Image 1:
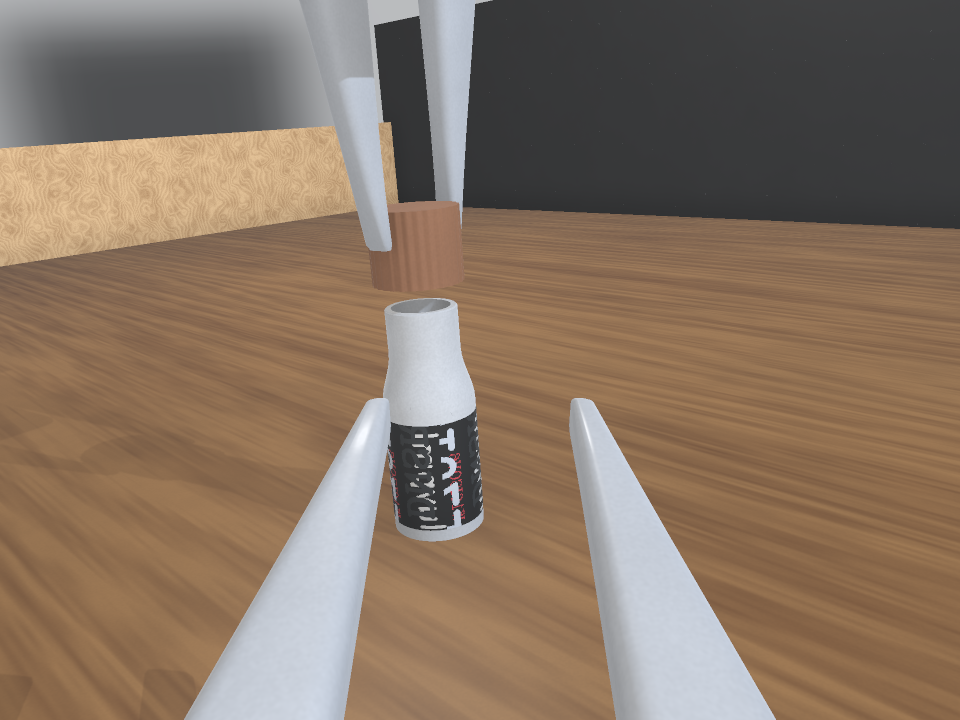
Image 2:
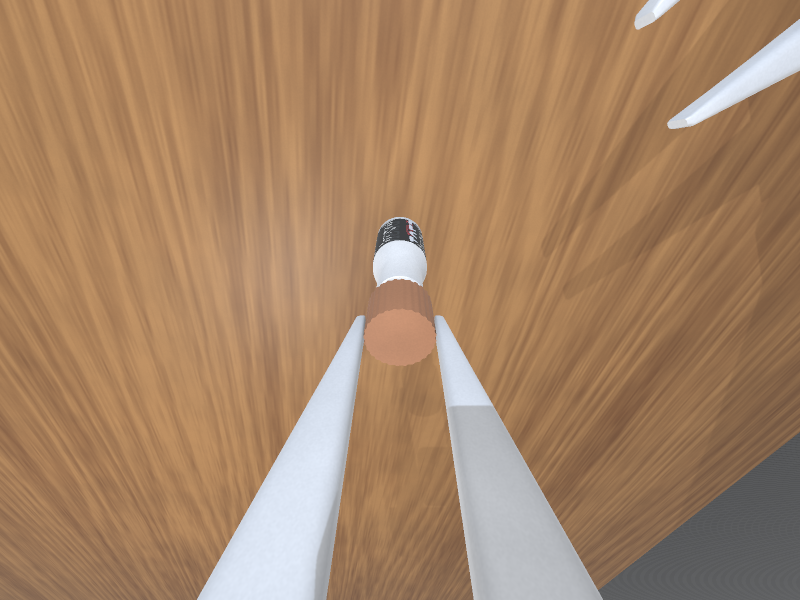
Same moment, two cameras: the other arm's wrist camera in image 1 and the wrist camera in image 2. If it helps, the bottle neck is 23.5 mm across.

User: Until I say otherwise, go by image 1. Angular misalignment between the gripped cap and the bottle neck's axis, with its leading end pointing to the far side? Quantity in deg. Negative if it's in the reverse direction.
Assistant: 0
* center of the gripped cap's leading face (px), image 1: [418, 281]
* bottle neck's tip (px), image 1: [420, 305]
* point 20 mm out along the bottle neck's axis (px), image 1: [415, 243]
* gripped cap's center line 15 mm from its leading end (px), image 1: [414, 234]
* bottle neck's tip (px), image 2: [399, 297]
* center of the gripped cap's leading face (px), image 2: [399, 306]
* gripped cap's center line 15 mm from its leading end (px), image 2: [399, 326]
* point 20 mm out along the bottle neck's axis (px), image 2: [399, 322]
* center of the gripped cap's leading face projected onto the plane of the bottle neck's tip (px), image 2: [399, 297]
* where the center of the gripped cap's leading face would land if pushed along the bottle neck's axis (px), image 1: [420, 305]
